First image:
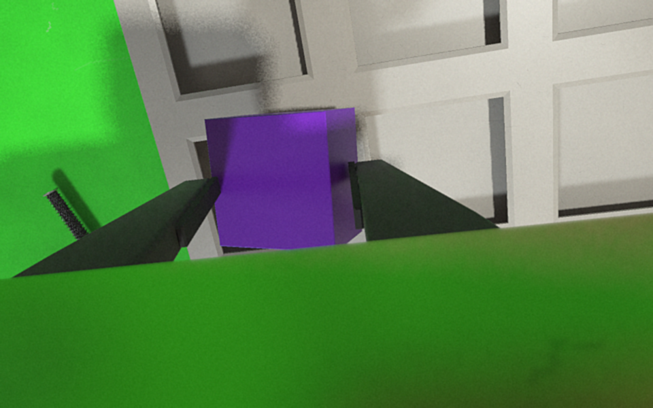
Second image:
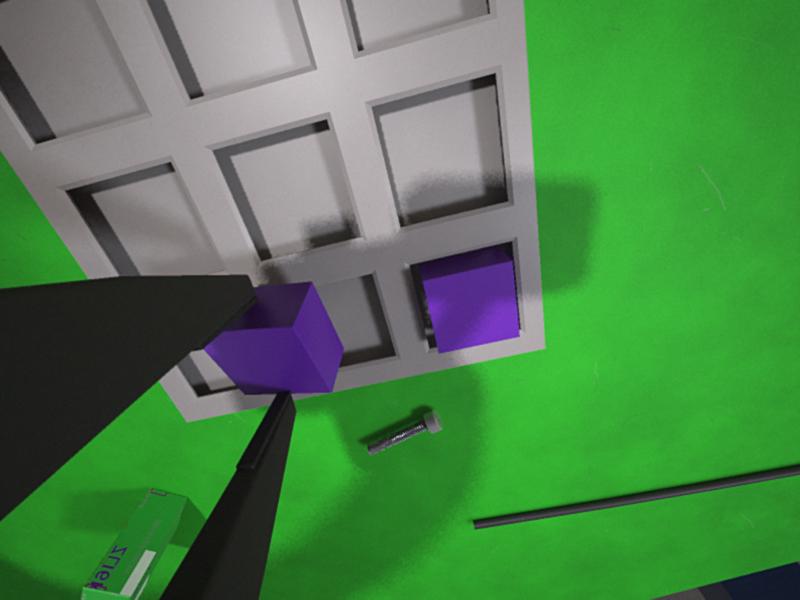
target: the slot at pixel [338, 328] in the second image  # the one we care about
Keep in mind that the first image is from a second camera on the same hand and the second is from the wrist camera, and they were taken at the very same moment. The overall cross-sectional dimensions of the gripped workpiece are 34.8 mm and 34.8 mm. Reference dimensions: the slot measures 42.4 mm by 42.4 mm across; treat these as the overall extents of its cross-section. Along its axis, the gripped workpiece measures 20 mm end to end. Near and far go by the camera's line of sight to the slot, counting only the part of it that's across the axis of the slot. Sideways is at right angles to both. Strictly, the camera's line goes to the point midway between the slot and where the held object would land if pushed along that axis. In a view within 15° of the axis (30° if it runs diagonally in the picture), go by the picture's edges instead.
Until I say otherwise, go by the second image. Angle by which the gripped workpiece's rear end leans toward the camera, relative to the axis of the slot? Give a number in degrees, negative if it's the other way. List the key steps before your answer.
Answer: Leading end at (286,320)
20 mm back along its center line: (266,364)
If it were straight, that would be at (268,350)
The difference has a component of 16.1 px away from the camera
At about 2.48 px/mm, that's 16.1 / 2.48 = 6.5 mm
Its rear end leans asin(6.5 / 20) = 19° that way, so its leading end points toward the camera
So: -19

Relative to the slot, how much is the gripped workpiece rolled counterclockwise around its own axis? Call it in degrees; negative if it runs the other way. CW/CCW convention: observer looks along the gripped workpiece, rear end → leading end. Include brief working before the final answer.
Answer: Across its leading end, its midline runs from (244,323) to (329,317)
Matched to the slot, that would run from (245,325) to (328,315)
So it's rolled about 3° clockwise
So: -3

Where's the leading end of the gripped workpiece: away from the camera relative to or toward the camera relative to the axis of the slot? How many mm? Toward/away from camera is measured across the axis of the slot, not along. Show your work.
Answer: The second image: leading end at (286,320), slot at (338,328)
The first image: leading end at (302,171), slot at (266,194)
Let g be the gap along the axis, d the offset away from the second image's camera, and s the offset to the right in the second image
s ≈ -20.4 mm
In the second image it looks 2.1 mm out along the axis: 0.52 g + 0.85 d + 0.11 s = 2.1
In the first image it looks 5.6 mm across the axis (right is positive): -1.0 d + 0.05 s = 5.6
Solving: g = 19.2 mm, d = -6.6 mm
So: 6.6 mm toward
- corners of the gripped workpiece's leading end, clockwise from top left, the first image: (245,114), (354,107), (362,231), (257,227)
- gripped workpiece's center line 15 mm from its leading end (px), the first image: (278,180)
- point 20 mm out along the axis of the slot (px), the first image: (252,216)
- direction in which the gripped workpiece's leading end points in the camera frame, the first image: [0.39, -0.22, 0.89]
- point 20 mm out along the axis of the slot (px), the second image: (331,354)
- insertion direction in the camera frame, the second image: [-0.02, -0.43, 0.90]
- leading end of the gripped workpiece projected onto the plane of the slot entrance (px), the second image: (298,298)
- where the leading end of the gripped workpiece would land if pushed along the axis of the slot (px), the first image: (311,153)

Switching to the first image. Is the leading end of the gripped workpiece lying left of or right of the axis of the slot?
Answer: right
